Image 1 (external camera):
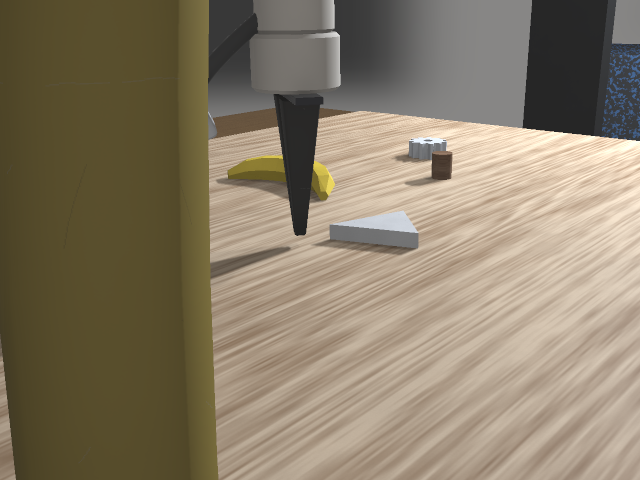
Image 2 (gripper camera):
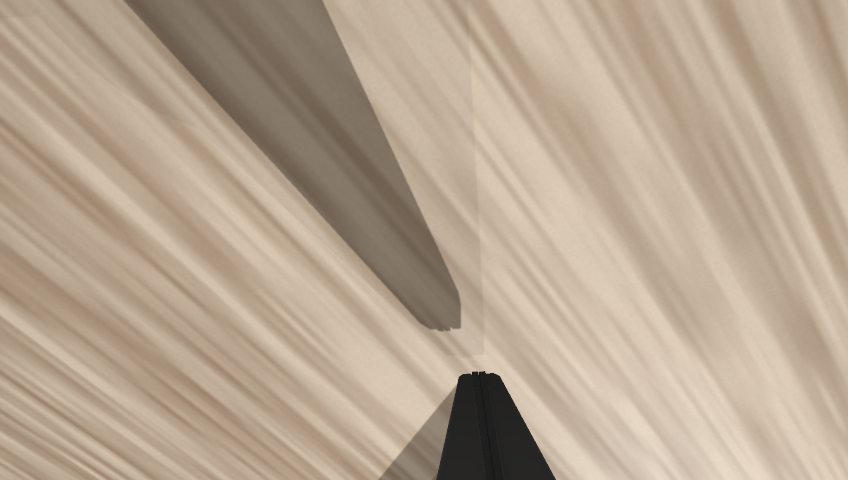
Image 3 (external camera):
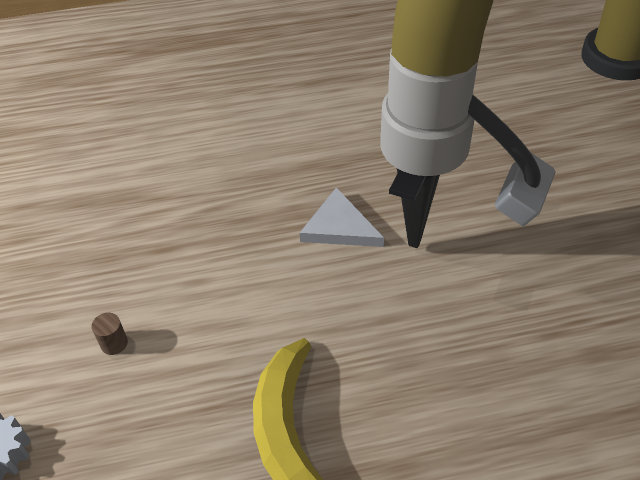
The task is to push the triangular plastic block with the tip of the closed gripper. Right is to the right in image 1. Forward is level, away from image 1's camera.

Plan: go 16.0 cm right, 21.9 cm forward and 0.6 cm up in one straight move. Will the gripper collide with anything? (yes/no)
no
